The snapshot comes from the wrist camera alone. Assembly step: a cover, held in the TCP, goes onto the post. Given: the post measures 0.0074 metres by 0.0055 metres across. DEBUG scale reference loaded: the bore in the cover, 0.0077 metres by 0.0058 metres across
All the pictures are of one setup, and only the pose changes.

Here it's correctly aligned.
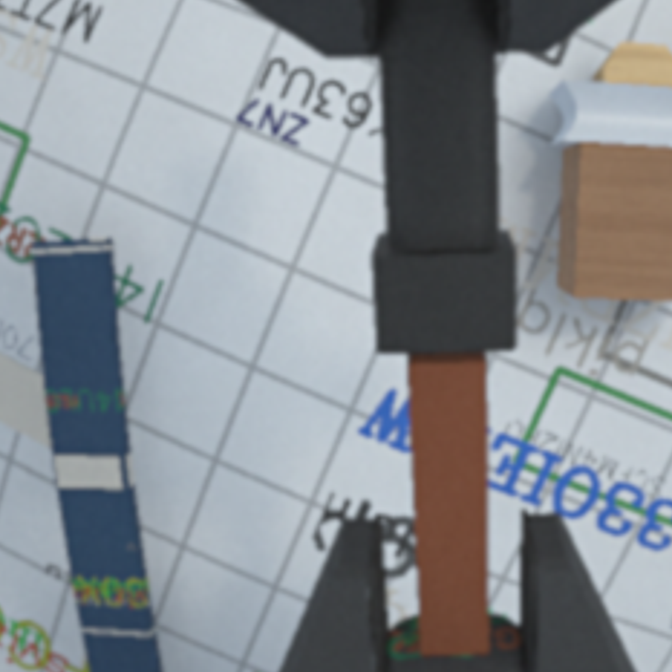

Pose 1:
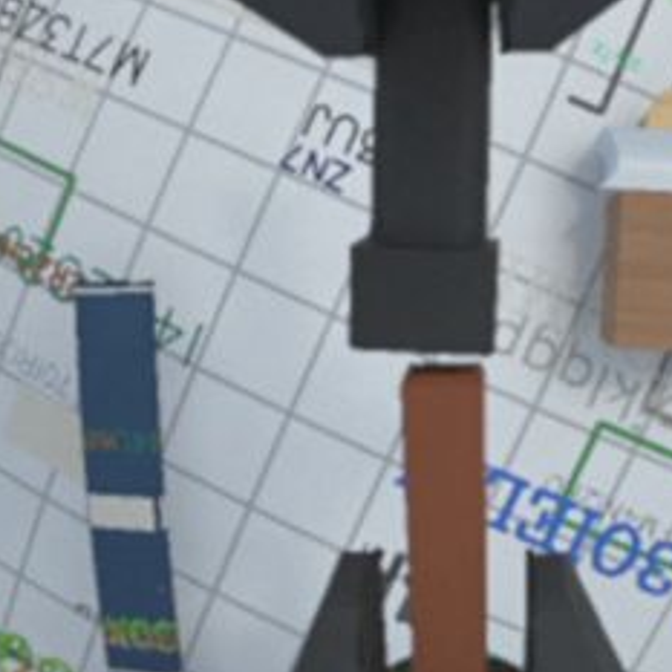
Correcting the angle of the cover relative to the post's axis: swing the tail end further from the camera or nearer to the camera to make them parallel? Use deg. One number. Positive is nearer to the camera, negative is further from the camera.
1
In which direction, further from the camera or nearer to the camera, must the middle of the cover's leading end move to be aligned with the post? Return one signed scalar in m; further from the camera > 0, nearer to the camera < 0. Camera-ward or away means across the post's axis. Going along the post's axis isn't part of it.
0.000
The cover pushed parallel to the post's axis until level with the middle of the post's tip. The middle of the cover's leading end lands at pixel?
(427, 367)

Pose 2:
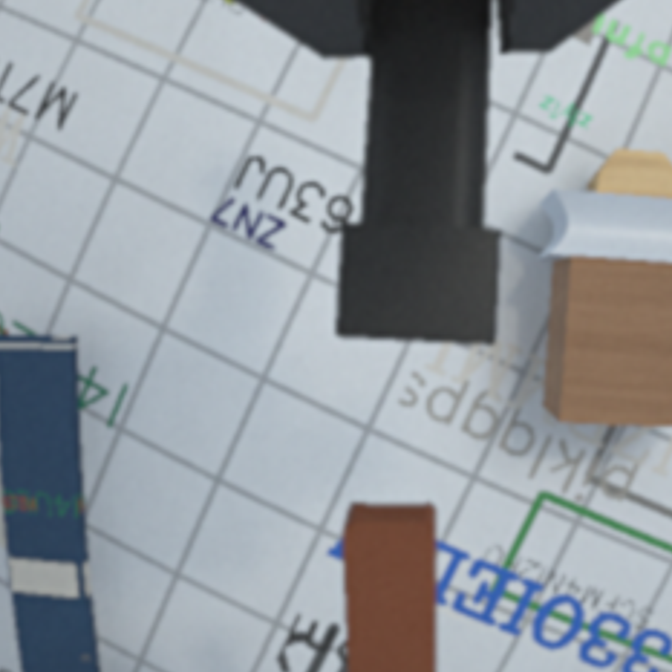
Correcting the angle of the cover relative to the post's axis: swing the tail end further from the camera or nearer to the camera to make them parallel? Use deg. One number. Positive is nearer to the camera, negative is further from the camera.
11
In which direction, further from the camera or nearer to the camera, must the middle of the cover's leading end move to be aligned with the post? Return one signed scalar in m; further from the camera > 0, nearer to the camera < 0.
-0.006
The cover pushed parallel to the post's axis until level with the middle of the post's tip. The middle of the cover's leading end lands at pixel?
(417, 485)
